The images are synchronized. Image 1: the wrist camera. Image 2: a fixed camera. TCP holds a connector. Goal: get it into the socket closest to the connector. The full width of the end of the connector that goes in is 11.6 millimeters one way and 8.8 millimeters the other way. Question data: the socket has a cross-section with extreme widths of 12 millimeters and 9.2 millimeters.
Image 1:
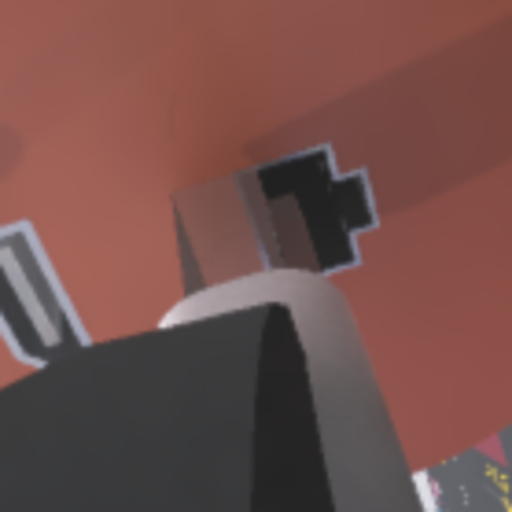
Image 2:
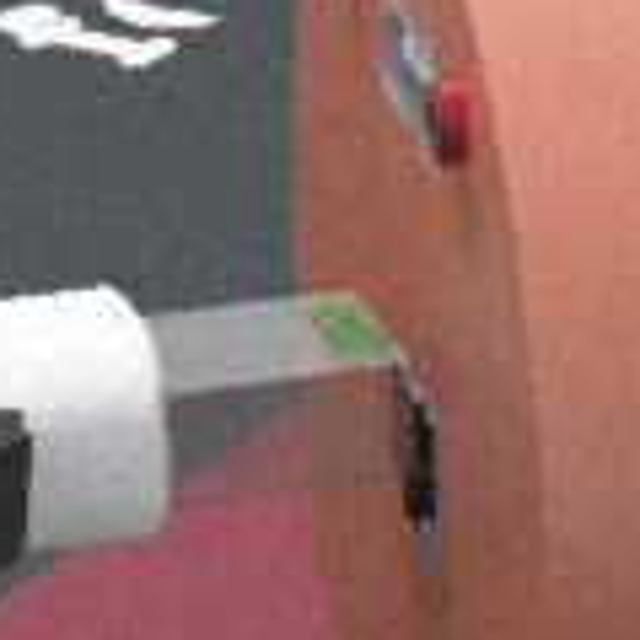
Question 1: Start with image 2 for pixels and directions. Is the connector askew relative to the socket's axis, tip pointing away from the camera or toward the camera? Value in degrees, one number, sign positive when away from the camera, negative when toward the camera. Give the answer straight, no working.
5

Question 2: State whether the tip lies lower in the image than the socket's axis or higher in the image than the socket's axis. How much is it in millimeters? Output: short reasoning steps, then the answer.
Tip at (384, 376), socket at (413, 444)
Gap along the axis ≈ 2.1 mm
Pushed straight in, it lands at (419, 373)
Its miss has a component of 70.1 px up in the image
Scale that way ≈ 17.02 px/mm
Offset = 70.1 / 17.02 = 4.1 mm
So: higher, 4.1 mm

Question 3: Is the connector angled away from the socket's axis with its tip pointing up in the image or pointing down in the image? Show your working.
Tip at (384, 376)
20 mm back along its center line: (54, 422)
If it were straight, that would be at (47, 407)
The difference has a component of 14.9 px down in the image
At about 17.33 px/mm, that's 14.9 / 17.33 = 0.9 mm
Its tail end leans asin(0.9 / 20) = 3° that way, so its tip points up in the image
So: up

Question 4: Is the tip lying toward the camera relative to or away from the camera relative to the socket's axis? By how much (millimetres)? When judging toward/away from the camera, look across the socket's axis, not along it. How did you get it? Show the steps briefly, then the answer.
Image 2: tip at (384, 376), socket at (413, 444)
Image 1: tip at (234, 238), socket at (300, 220)
Let g be the gap along the axis, d the offset away from image 2's camera, and s the offset downward in image 2
s ≈ -4.1 mm
In image 2 it looks 1.3 mm out along the axis: 0.98 g + 0.19 d = 1.3
In image 1 it looks -0.2 mm out along the axis: 0.62 g + 0.72 d - 0.31 s = -0.2
Solving: g = 2.1 mm, d = -3.8 mm
So: toward, 3.8 mm
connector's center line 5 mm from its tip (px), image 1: (242, 274)
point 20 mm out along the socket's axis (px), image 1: (359, 399)
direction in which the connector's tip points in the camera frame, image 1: [-0.18, -0.48, 0.86]
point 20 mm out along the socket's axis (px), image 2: (80, 476)
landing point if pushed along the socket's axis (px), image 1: (230, 222)
